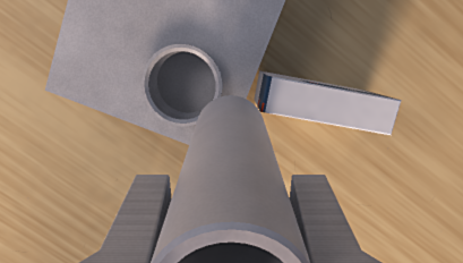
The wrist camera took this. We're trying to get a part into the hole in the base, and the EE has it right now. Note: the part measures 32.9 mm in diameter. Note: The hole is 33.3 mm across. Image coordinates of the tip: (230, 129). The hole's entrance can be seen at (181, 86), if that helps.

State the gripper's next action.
Tilt the part's tail end 5° up in the image, pivoting on its tip. Move the part 23.9 mm left and 19.6 mm up in the image. Then push it straight in.
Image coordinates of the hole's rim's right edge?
(215, 86)
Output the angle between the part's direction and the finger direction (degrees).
12
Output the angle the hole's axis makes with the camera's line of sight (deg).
8
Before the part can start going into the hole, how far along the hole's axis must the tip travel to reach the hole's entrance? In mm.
Hard to tell from nearly end-on: about 0 to 14 mm. A look from the side would help.
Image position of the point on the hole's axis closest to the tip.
(179, 88)
